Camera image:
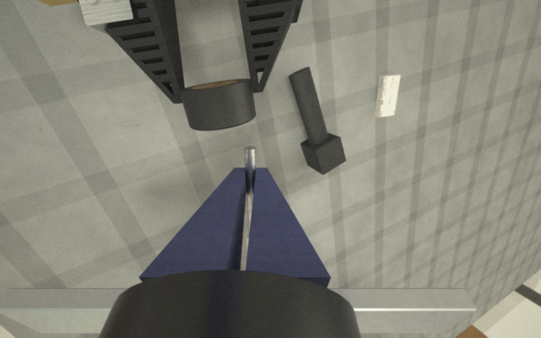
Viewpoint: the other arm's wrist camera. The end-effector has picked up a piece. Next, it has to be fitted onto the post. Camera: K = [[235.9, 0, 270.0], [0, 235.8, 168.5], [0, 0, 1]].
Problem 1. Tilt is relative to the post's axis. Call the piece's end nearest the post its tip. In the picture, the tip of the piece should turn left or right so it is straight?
left
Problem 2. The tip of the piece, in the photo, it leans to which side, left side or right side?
right
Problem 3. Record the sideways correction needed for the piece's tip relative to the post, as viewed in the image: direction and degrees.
Left, 7°
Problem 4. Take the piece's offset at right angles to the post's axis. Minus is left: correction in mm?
11 mm
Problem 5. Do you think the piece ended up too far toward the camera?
No
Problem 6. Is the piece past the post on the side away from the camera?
Yes
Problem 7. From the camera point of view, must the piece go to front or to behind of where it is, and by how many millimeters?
To front, 3 mm
